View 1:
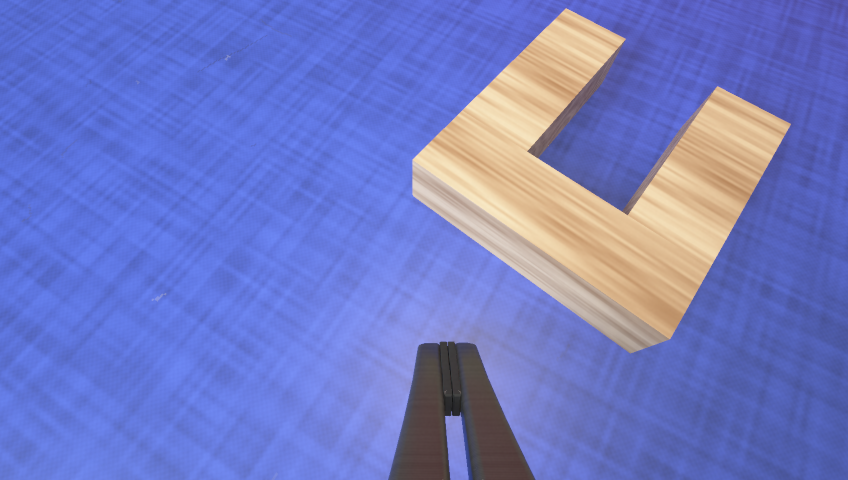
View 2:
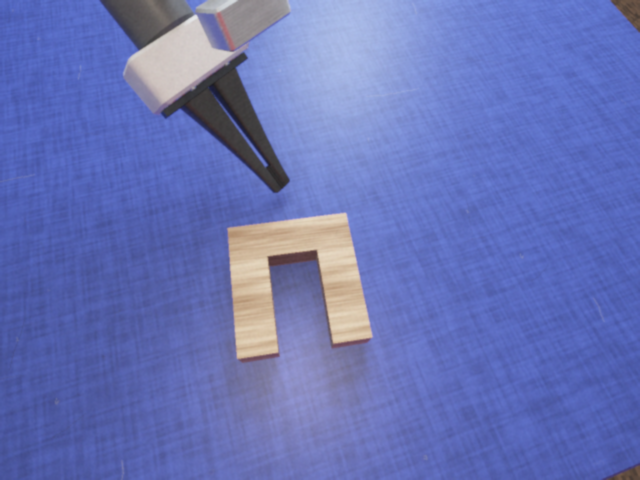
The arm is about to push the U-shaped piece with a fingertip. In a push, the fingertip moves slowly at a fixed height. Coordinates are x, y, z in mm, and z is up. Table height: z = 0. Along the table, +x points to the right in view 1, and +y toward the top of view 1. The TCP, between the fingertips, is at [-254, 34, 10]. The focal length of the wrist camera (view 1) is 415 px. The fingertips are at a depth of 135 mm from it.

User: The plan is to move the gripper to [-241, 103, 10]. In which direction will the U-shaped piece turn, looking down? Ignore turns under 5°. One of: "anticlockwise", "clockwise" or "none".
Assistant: clockwise

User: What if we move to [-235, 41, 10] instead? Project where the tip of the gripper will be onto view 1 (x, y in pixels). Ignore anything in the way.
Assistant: [505, 330]

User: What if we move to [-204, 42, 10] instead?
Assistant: [597, 327]

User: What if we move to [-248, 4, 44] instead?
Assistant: [490, 461]

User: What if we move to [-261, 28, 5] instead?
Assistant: [425, 371]
